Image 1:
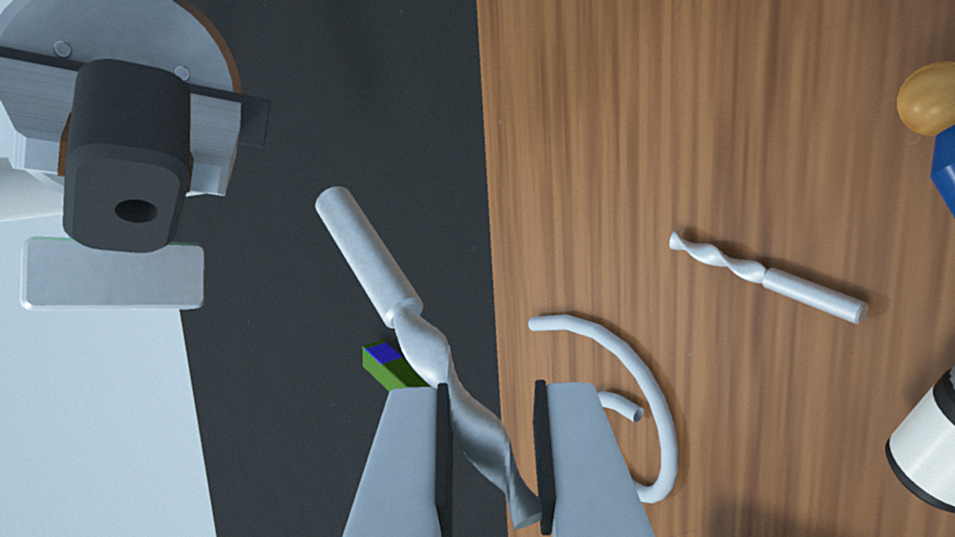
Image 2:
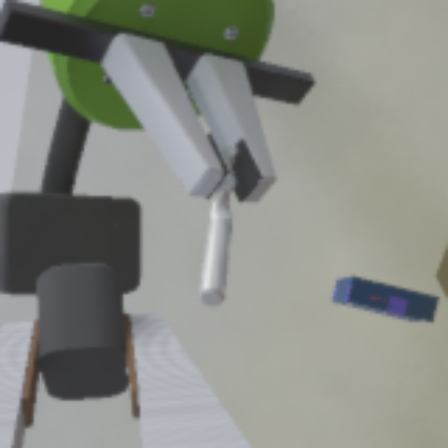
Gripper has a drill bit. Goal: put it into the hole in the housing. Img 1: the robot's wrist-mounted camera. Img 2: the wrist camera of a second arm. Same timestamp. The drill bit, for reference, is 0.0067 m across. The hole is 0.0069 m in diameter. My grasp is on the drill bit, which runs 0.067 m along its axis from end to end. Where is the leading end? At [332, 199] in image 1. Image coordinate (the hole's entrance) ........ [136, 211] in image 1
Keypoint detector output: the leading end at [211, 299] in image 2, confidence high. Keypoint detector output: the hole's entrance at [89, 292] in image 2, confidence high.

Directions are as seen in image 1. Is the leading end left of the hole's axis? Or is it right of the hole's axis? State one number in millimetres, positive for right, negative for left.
32.9
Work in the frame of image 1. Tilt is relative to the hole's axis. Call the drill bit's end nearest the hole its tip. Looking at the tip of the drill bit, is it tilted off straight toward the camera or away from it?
Away
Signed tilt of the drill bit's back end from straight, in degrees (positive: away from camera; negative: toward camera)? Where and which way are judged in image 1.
-13°
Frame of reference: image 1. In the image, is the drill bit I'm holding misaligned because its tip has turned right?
No
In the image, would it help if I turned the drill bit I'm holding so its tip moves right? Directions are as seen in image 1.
Yes
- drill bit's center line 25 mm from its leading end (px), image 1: [392, 294]
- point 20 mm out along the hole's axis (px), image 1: [130, 310]
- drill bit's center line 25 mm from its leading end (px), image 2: [219, 235]
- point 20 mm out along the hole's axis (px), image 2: [86, 220]
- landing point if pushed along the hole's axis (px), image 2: [213, 312]
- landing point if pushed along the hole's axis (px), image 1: [330, 183]
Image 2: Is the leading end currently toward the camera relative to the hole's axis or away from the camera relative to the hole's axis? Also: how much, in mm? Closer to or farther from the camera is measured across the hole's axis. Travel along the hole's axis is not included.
away, 16.8 mm
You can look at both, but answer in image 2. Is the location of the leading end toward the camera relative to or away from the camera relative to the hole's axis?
away
